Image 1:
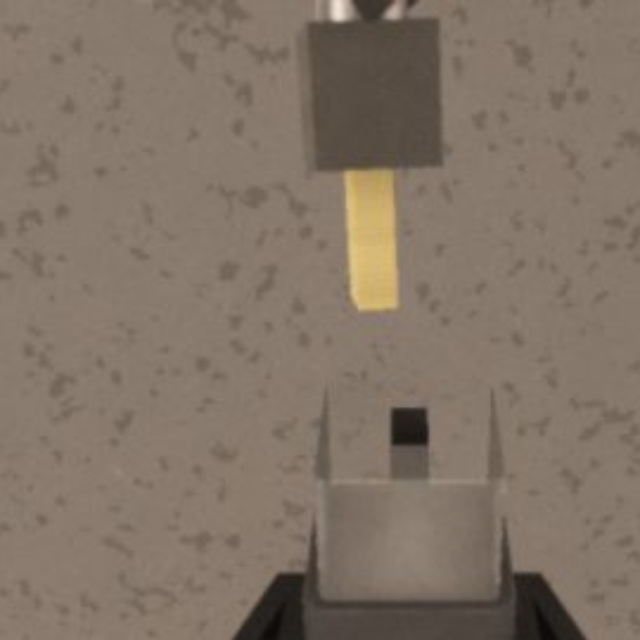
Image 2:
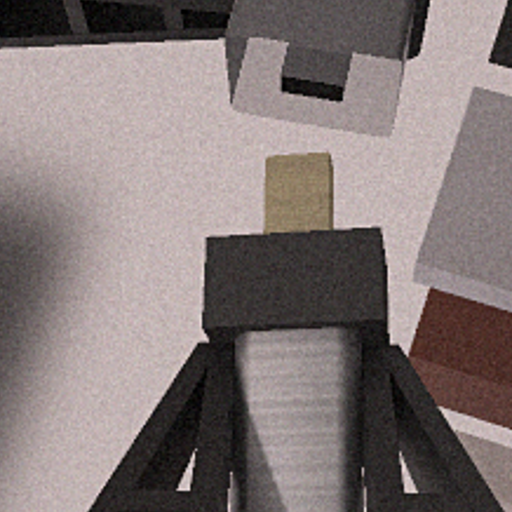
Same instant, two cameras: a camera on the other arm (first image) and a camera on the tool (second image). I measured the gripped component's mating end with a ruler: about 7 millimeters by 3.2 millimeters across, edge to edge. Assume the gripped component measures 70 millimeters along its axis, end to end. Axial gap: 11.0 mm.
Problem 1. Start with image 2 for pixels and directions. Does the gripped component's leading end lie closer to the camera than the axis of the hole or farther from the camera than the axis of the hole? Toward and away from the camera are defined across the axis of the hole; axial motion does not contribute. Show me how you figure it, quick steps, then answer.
Image 2: leading end at (299, 161), hole at (311, 89)
Image 1: leading end at (373, 302), hole at (409, 426)
Let g be the gap along the axis, d the offset away from image 2's camera, and s the offset to the right in image 2
s ≈ 0.5 mm
In image 2 it looks 7.7 mm out along the axis: 0.85 g + 0.53 d = 7.7
In image 1 it looks -2.9 mm across the axis (right is positive): 0.99 d + 0.11 s = -2.9
Solving: g = 10.9 mm, d = -3.0 mm
Answer: closer
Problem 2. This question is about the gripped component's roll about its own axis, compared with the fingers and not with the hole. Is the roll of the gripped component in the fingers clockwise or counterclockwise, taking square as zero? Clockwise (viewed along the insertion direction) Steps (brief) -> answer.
Across its leading end, its midline runs from (267, 163) to (332, 159)
Square in the fingers, that would run from (267, 161) to (332, 161)
So it's rolled about 8° counterclockwise
Answer: counterclockwise
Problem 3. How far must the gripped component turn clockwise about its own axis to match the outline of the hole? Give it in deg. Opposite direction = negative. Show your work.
Across its leading end, its midline runs from (267, 163) to (332, 159)
Matched to the hole, that would run from (267, 161) to (332, 161)
So it's rolled about 8° counterclockwise
Answer: 8
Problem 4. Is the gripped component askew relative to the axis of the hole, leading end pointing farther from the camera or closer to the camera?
farther
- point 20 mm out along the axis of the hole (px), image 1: (409, 196)
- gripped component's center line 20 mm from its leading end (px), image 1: (361, 39)
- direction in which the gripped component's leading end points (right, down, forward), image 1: [0.03, 0.93, 0.37]
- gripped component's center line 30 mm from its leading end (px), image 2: (297, 429)
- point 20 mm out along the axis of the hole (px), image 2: (275, 245)
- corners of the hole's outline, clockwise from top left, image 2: (280, 75), (343, 86), (342, 102), (280, 92)
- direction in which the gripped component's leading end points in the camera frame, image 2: [0.02, -0.91, 0.42]
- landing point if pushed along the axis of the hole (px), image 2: (319, 75)
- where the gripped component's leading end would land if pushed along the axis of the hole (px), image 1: (376, 421)
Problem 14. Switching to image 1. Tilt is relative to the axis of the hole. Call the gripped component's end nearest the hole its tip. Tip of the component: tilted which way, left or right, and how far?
2° to the right
